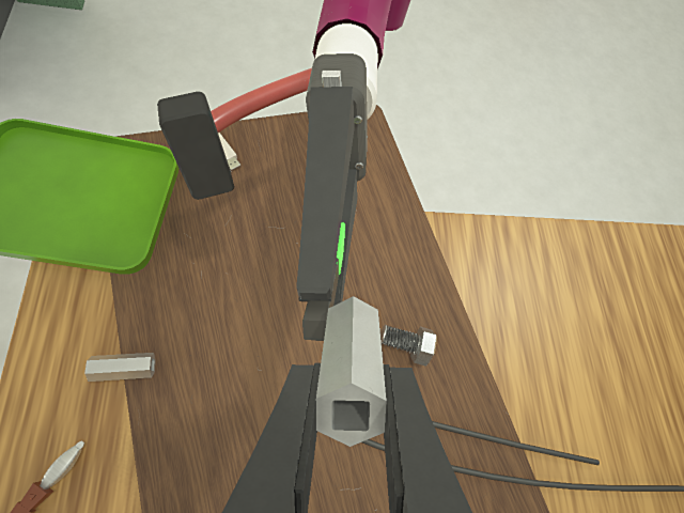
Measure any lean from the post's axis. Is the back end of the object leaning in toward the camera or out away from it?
toward
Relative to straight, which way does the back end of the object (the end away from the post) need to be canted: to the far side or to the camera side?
Far side
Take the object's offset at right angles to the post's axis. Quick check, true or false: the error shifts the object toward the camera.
True
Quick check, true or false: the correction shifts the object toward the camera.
False
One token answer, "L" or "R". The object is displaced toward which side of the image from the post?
R
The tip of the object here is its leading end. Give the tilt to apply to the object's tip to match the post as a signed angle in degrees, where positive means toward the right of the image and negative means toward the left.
+1.6°
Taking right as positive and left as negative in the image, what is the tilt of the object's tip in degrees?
-1.6°
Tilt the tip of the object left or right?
Right
